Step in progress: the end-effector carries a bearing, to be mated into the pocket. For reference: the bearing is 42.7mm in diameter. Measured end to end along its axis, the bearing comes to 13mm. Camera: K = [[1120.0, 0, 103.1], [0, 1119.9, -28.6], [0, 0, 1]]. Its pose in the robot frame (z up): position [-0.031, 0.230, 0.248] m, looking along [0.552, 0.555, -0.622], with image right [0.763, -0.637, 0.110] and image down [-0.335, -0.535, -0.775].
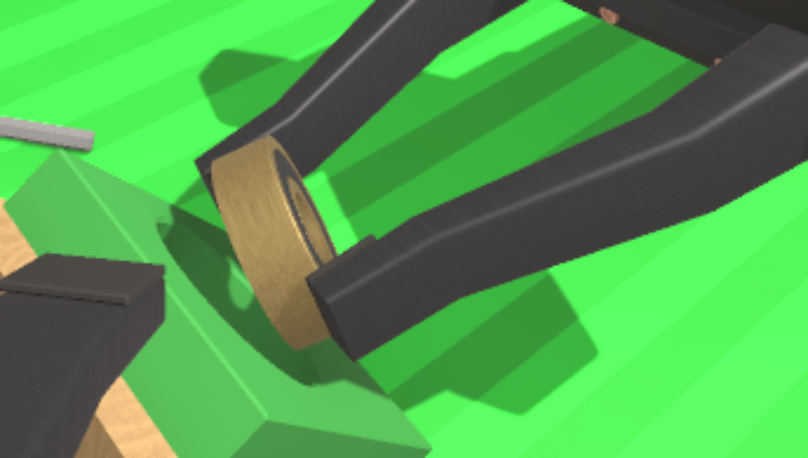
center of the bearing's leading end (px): [257, 252]
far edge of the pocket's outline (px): [249, 283]
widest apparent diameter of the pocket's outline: 222 px
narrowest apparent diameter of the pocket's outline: 42 px
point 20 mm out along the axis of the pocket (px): [305, 227]
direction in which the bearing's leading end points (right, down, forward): [-0.87, 0.45, 0.20]
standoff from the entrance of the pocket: 7.7 mm
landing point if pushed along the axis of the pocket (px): [232, 277]
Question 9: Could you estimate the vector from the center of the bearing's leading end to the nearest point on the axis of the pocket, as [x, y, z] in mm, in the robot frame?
[-7.5, -6.9, 7.1]
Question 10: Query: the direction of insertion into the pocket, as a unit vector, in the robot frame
[-0.73, 0.09, -0.68]
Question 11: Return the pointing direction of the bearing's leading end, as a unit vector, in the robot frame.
[-0.70, 0.43, -0.57]
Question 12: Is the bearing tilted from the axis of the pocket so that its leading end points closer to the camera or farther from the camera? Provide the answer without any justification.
farther
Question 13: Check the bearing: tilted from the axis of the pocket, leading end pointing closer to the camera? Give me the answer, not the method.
no
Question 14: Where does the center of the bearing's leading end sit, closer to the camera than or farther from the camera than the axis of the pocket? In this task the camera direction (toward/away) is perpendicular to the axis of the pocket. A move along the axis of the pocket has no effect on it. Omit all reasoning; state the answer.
farther
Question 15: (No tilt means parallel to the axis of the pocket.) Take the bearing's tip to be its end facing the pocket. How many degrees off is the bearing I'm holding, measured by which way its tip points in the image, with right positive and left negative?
-21°
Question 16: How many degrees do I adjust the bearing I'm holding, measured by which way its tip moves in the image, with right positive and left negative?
21°
